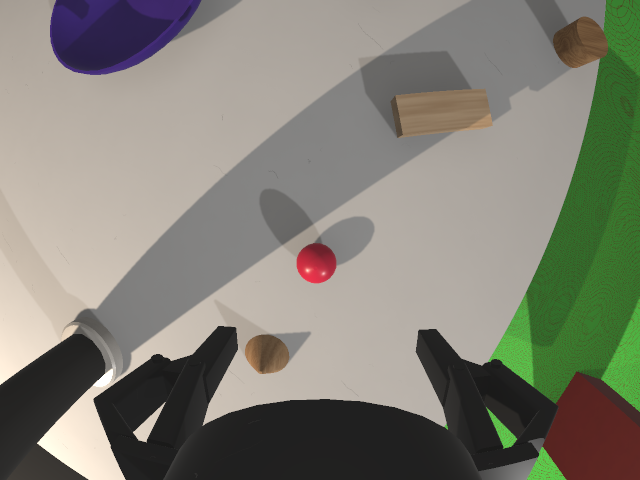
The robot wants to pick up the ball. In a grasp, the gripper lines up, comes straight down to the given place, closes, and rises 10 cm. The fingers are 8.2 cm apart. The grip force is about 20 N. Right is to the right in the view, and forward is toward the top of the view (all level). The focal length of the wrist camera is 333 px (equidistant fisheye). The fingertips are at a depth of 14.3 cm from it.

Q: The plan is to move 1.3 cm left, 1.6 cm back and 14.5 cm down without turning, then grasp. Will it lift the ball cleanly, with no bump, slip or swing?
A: No.

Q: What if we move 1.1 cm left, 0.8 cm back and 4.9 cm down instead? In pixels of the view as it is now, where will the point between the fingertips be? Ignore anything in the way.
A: (309, 315)

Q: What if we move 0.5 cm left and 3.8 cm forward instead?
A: (315, 260)

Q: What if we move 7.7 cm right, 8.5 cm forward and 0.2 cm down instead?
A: (501, 154)
